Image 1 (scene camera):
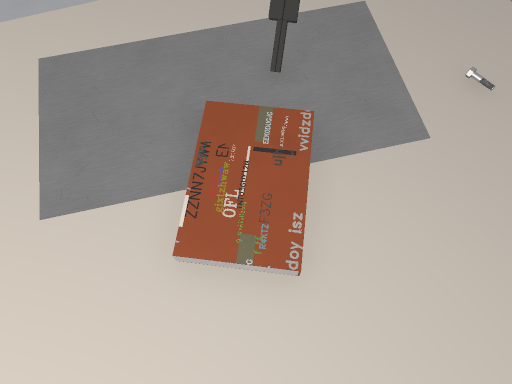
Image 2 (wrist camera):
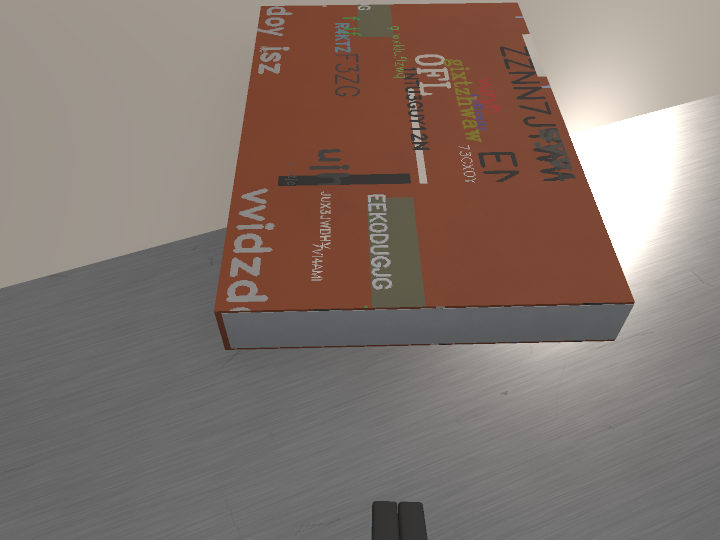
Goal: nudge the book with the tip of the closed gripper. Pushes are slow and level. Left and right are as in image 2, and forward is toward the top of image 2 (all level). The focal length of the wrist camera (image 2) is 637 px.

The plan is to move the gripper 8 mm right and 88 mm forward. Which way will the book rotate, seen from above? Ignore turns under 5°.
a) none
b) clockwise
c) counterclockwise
a

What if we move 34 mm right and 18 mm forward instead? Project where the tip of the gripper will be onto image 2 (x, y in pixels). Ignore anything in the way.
(519, 452)

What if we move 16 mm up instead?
(400, 494)

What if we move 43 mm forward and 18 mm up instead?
(394, 339)

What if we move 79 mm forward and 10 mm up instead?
(389, 261)
